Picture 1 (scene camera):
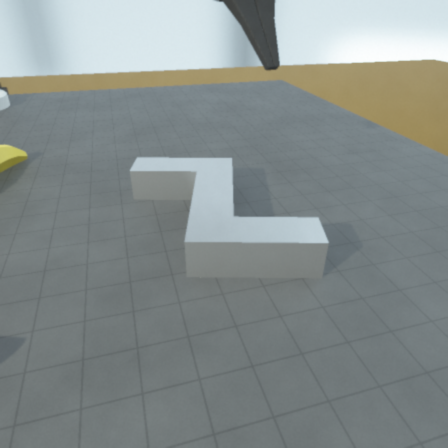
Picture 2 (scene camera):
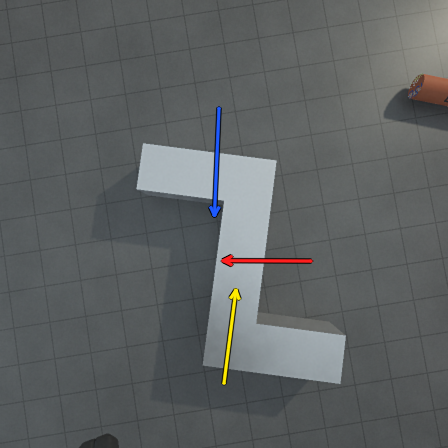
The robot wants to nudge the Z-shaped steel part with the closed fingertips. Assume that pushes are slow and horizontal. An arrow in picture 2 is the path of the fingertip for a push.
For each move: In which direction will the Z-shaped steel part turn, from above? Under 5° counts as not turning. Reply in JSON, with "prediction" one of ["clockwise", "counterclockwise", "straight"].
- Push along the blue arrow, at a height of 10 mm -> {"prediction": "counterclockwise"}
